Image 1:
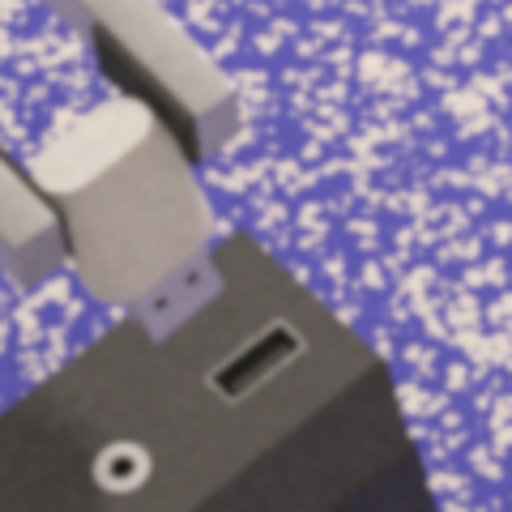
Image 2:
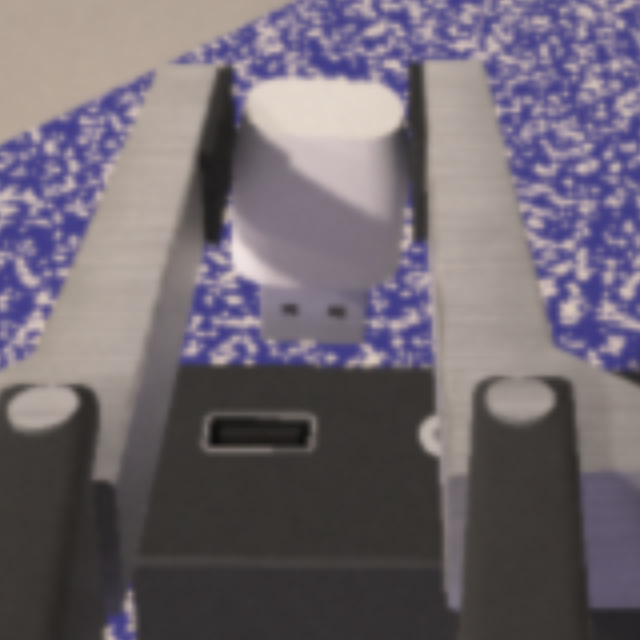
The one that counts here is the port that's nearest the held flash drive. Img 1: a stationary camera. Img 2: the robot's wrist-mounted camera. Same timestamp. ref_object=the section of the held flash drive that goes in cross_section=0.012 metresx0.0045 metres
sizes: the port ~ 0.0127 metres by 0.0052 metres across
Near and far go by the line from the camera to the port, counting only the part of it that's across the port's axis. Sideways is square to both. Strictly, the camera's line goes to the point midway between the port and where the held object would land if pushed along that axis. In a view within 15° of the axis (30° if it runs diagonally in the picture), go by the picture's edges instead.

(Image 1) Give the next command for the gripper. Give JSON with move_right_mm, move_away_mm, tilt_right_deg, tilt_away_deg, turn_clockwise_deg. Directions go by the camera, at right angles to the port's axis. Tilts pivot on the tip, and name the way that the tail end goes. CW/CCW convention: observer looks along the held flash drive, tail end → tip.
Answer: {"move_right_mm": 6.9, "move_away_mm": 0.5, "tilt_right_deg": 5, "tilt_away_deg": -7, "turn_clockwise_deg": 0}

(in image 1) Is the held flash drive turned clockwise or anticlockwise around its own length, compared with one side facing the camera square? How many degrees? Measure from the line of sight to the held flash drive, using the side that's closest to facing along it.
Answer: Anticlockwise, 15.9°
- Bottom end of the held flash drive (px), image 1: (180, 307)
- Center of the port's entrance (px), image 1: (256, 361)
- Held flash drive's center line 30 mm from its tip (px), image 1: (102, 165)
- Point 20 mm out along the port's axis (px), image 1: (227, 281)
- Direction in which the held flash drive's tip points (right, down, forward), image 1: [0.14, 0.52, 0.84]
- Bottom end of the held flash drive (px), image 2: (312, 328)
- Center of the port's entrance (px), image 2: (259, 432)
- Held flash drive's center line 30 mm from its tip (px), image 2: (323, 136)
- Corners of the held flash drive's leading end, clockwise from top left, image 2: (262, 310), (364, 315), (363, 346), (259, 341)
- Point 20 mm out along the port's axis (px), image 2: (257, 304)
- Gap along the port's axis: 19 mm
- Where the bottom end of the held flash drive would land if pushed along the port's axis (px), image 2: (312, 447)
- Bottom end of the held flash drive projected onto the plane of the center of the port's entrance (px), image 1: (208, 381)

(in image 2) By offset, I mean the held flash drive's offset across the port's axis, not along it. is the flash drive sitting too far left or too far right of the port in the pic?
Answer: too far right

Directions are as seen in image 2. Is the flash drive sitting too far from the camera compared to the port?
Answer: No
